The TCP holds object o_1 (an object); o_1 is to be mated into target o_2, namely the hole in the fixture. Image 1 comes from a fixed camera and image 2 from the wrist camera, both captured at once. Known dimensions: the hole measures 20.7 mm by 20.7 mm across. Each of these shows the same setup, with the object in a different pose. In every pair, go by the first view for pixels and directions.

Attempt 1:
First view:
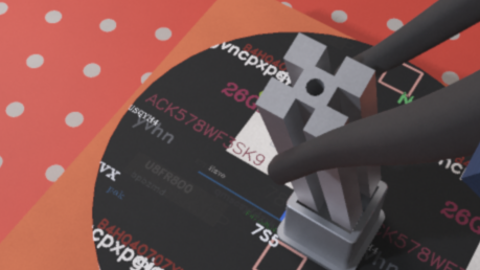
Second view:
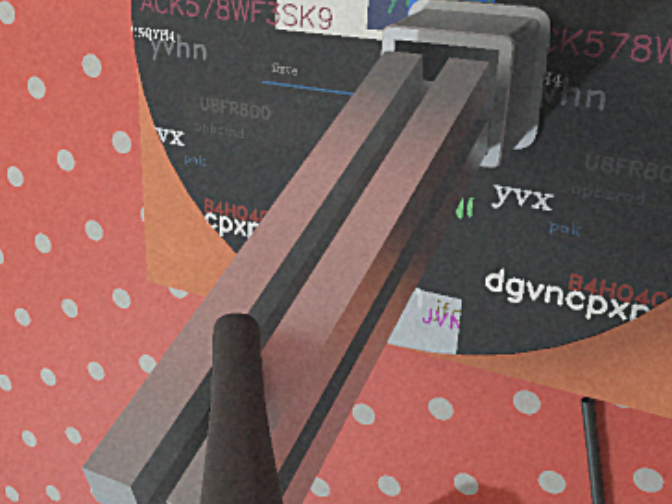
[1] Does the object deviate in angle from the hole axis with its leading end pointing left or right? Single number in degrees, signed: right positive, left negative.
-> +6
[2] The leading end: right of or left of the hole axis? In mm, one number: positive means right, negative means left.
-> +0.3
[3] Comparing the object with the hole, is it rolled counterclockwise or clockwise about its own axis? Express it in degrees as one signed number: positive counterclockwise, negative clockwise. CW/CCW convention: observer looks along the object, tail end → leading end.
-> 0

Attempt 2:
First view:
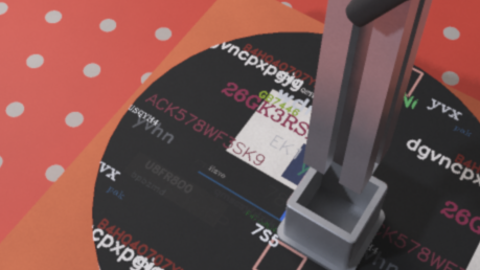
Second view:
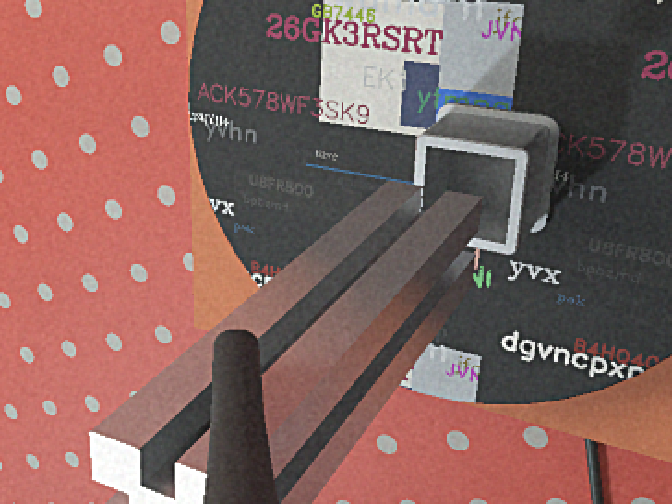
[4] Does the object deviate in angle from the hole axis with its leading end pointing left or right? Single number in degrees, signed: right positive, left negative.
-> 0
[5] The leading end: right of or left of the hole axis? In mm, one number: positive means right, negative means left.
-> 0.0
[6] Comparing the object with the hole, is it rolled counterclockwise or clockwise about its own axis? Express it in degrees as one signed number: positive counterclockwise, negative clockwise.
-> 0
